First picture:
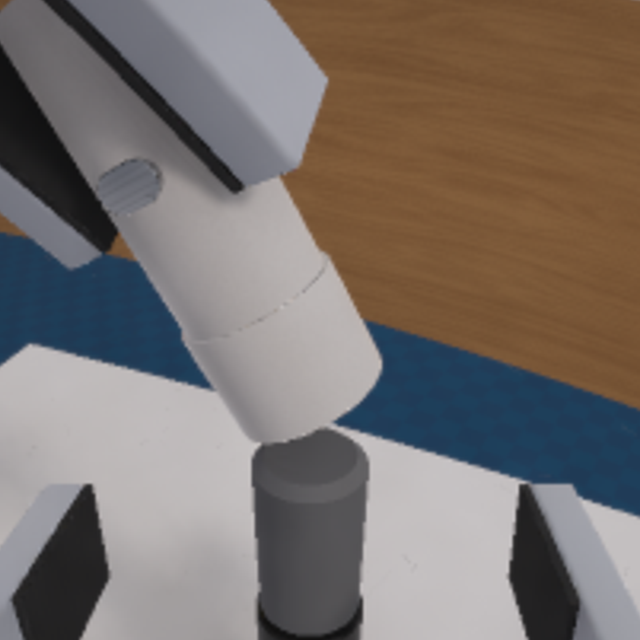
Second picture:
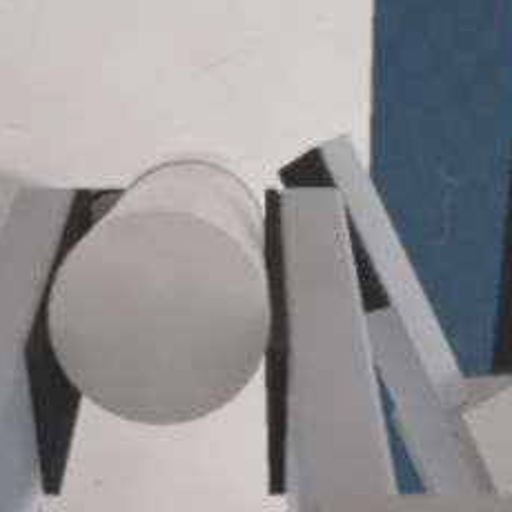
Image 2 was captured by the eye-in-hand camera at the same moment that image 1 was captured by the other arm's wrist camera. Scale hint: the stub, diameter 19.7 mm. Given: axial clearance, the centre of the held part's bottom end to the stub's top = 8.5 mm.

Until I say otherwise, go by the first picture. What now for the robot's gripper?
Swing the held part's back end 28 deg right and 5 deg closer to the camera, pivoting on its leading end. Move the held part 5 mm closer to the camera. Then guide it straight on.

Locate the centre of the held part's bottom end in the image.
(310, 393)

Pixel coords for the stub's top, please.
(310, 454)

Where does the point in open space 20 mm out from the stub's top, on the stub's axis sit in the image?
(311, 349)

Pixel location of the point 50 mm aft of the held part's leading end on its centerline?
(150, 120)

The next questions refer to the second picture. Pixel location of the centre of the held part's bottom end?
(194, 220)

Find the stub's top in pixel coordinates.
(186, 244)

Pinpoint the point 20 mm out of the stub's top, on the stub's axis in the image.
(233, 249)

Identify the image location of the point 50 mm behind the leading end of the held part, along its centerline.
(175, 275)

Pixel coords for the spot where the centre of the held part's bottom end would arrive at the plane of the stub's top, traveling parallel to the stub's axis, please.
(175, 219)

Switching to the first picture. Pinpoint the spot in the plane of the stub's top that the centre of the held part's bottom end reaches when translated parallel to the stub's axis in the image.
(310, 434)

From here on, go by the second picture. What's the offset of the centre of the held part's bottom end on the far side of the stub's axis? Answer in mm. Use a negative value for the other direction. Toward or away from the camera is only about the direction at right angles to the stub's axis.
-3

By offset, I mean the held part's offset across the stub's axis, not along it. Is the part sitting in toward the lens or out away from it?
in
